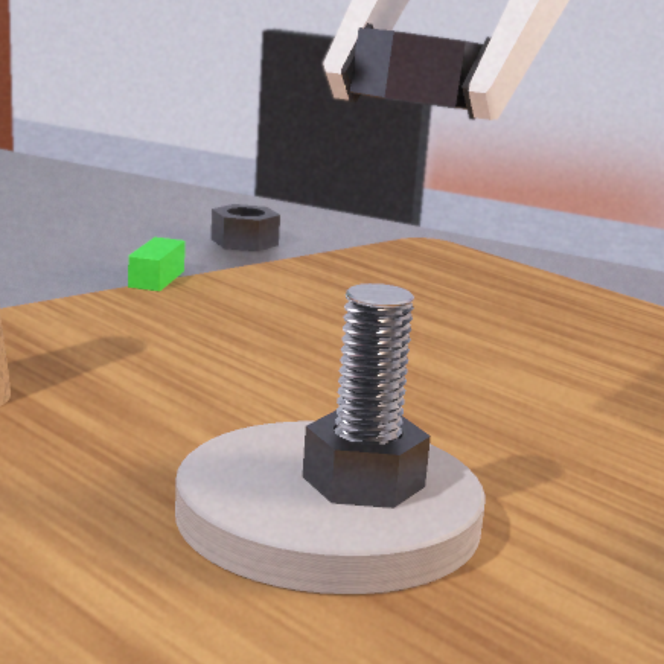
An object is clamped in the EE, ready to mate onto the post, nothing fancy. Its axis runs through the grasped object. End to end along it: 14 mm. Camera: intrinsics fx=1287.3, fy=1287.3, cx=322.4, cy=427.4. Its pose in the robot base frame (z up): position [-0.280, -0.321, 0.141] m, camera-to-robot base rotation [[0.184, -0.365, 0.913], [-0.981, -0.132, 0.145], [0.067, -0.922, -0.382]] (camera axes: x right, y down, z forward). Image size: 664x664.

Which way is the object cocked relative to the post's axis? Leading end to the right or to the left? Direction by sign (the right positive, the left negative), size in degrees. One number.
-3
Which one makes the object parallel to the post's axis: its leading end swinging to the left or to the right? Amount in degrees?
3° right
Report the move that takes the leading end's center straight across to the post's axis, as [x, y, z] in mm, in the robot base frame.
[-4.9, 3.9, 0.0]
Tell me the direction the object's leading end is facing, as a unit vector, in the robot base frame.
[-0.12, 0.04, -0.99]
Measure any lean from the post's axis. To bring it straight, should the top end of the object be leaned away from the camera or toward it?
Lean it 7 degrees toward the camera.
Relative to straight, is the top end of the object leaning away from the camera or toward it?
It leans 7 degrees away from the camera.
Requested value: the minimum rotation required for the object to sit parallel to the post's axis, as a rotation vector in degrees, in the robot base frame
[-3, -7, 0]
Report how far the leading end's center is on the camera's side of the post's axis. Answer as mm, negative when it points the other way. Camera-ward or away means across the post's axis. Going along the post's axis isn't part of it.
-4.4
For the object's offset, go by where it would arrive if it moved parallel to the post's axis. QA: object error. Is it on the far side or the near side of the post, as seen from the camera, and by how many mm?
Far side, 4.4 mm
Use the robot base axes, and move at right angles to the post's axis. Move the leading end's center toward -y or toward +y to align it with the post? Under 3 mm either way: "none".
+y
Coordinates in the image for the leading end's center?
[417, 102]
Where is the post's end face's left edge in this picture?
[348, 290]
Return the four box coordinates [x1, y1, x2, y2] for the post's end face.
[348, 283, 411, 302]
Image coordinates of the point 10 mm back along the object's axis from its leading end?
[424, 54]
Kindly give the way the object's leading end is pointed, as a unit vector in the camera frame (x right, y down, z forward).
[-0.13, 0.95, 0.28]
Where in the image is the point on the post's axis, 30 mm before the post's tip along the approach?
[391, 159]
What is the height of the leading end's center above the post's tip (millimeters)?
42.1
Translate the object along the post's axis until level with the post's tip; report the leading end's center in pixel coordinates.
[400, 289]
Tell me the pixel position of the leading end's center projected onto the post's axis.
[396, 103]
